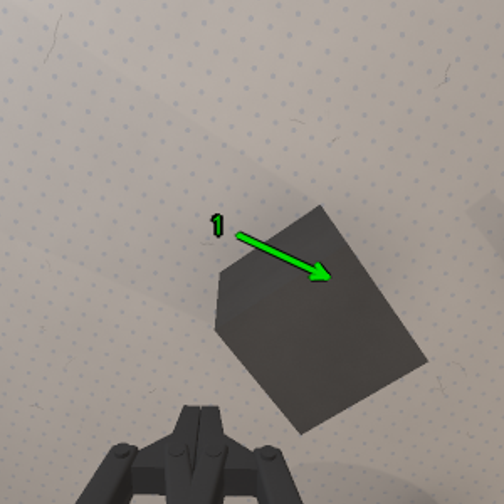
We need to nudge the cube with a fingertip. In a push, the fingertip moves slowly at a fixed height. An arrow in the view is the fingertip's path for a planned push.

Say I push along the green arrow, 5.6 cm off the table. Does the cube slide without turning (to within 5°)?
No
